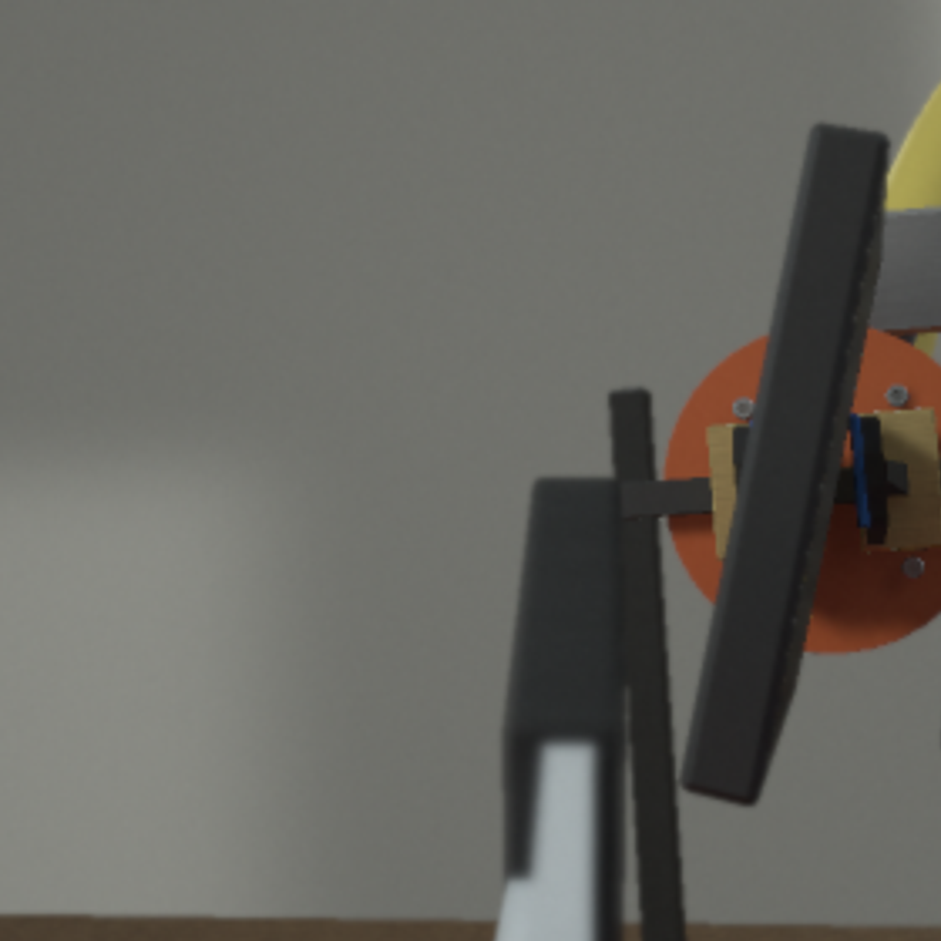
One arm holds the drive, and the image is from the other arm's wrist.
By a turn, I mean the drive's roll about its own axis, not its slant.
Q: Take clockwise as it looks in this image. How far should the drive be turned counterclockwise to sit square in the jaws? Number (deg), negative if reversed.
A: 16.0
